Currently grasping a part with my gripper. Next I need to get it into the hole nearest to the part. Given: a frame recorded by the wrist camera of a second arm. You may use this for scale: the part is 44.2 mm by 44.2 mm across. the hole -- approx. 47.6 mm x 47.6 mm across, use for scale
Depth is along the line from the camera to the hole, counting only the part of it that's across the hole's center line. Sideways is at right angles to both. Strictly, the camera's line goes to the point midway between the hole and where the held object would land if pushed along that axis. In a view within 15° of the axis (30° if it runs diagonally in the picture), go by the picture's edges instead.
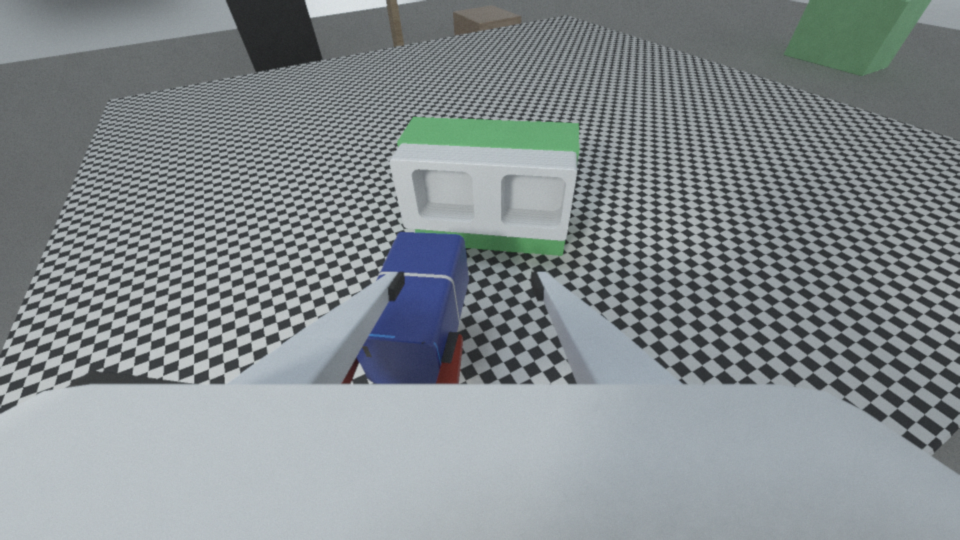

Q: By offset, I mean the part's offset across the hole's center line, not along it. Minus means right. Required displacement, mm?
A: 9.2 mm
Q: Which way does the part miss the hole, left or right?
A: right
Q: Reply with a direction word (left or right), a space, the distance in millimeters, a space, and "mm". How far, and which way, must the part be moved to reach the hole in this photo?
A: left 9.2 mm
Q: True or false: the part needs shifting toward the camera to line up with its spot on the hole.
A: False
